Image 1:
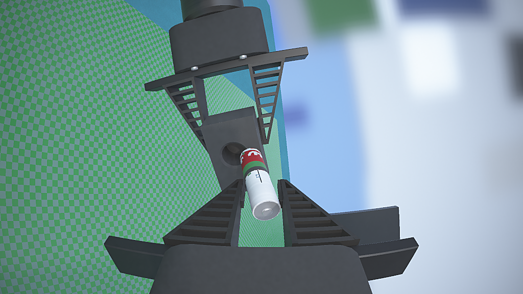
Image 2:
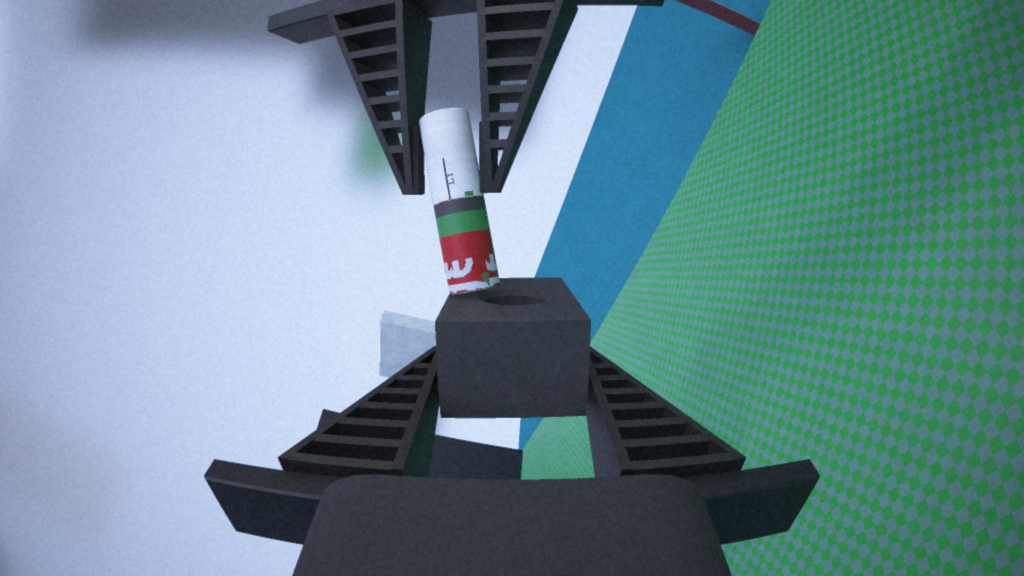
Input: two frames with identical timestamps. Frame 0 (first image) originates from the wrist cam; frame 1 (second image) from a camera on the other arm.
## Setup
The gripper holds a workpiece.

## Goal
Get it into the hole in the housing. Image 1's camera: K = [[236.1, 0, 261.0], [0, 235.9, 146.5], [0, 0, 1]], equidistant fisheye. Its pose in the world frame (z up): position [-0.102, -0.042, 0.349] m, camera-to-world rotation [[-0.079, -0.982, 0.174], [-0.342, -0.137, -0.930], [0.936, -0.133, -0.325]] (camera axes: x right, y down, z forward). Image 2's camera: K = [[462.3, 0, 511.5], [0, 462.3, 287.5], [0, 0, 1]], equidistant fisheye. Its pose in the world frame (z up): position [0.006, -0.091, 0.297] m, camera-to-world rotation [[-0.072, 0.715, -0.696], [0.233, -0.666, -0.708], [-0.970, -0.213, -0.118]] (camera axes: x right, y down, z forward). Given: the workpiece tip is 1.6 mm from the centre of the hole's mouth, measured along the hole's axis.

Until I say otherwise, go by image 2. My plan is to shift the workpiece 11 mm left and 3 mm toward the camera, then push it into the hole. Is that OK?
No. That move goes the wrong way. Swing the workpiece's tail end 9.9 deg right and 7.9 deg toward the camera, pivoting on its leading end. Shift the workpiece 11 mm right and 3 mm toward the camera. Then slide it straight in.
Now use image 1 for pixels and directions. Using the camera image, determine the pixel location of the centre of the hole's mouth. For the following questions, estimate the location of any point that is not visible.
x=234, y=155
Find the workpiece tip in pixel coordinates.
x=250, y=157
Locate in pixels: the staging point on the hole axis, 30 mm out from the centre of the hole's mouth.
x=228, y=179
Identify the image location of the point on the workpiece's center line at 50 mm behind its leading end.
x=266, y=211
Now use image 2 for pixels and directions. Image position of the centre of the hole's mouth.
x=514, y=296
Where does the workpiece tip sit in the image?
x=475, y=289
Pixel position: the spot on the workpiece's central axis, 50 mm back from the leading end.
x=443, y=116
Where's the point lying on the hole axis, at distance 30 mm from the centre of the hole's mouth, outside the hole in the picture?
x=513, y=184
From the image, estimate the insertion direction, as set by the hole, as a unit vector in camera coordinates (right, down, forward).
[0.01, 0.98, 0.20]
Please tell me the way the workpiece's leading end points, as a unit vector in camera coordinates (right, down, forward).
[0.18, 0.98, 0.07]
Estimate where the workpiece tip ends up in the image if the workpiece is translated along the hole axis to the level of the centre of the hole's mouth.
x=475, y=295
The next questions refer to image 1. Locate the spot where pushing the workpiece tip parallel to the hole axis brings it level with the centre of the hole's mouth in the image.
x=250, y=156
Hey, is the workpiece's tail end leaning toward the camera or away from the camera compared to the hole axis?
away
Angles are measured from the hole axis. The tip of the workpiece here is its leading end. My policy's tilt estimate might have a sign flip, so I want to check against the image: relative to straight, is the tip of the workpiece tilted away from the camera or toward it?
The tip is tilted toward the camera.
